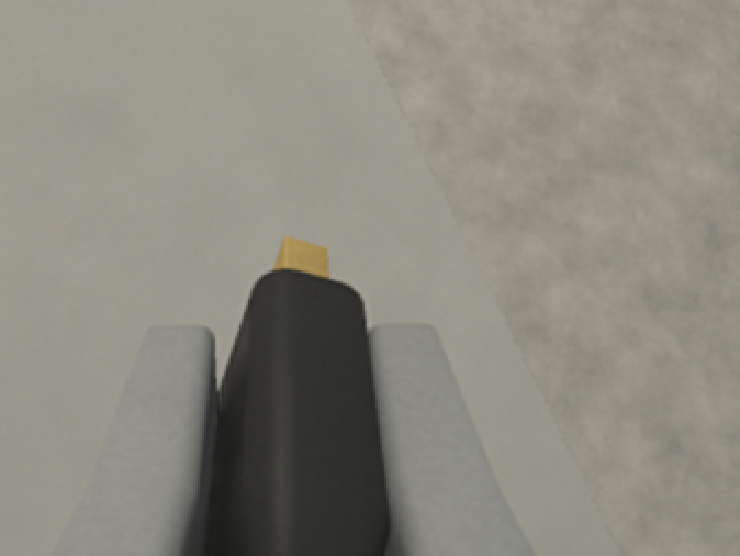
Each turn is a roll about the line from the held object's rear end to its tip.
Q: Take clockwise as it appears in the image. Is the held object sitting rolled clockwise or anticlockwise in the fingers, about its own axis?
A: Clockwise
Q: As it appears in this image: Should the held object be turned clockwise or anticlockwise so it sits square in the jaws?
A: Anticlockwise
